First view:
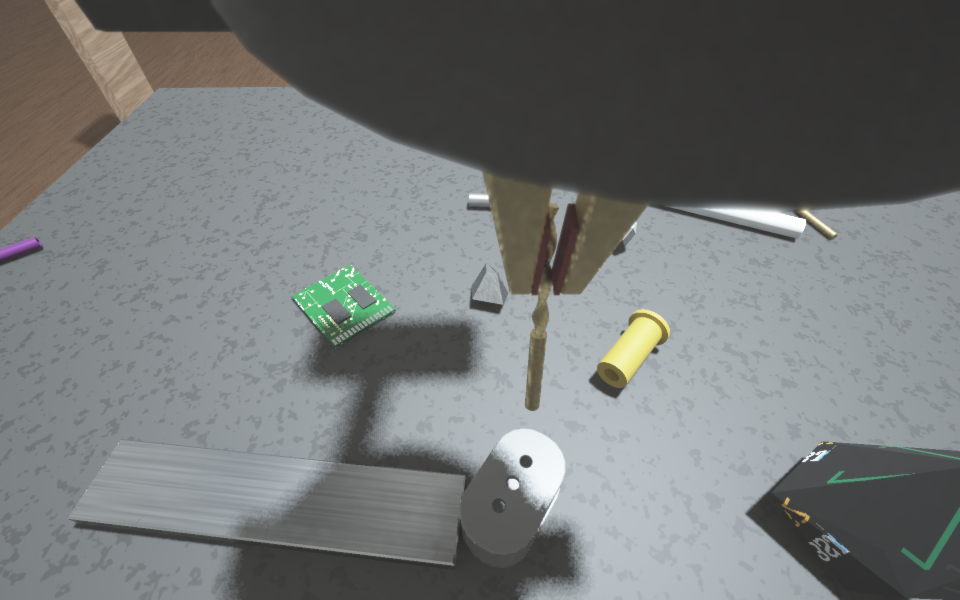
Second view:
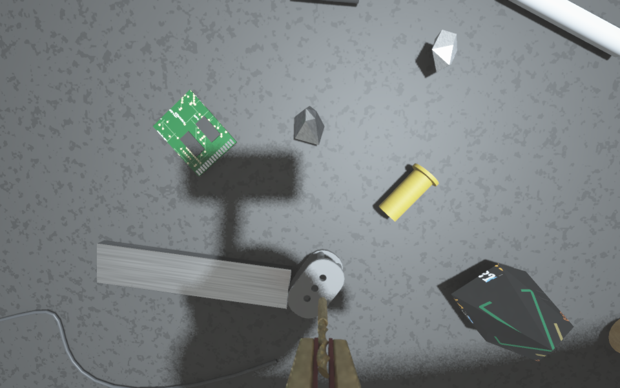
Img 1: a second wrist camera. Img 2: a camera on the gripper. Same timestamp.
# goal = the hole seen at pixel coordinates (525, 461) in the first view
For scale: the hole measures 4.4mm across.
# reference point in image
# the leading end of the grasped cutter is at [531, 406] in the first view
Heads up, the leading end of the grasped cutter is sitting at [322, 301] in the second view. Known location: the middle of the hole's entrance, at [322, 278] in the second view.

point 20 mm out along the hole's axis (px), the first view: [530, 434]
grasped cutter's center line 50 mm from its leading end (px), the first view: [546, 254]
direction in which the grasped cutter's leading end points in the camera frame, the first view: [0.01, 0.81, 0.59]
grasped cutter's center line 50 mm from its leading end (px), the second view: [323, 352]
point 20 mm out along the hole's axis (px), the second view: [323, 294]
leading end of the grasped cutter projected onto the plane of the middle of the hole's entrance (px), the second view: [322, 273]
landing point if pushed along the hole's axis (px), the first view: [524, 452]

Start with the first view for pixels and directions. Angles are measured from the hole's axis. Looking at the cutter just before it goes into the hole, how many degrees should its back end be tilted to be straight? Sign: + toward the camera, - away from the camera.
+11°

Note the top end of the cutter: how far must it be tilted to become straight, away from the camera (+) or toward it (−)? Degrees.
-11°

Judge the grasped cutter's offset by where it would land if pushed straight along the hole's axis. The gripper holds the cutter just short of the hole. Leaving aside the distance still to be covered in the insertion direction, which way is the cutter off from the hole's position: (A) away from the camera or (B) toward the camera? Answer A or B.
A

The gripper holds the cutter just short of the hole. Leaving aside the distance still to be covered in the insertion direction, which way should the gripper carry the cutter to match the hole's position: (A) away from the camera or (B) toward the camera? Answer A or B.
B

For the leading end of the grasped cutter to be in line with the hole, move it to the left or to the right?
right

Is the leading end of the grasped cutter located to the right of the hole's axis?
no

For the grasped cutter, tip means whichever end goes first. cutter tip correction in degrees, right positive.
-3

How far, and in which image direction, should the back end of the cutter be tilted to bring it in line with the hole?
3° to the right
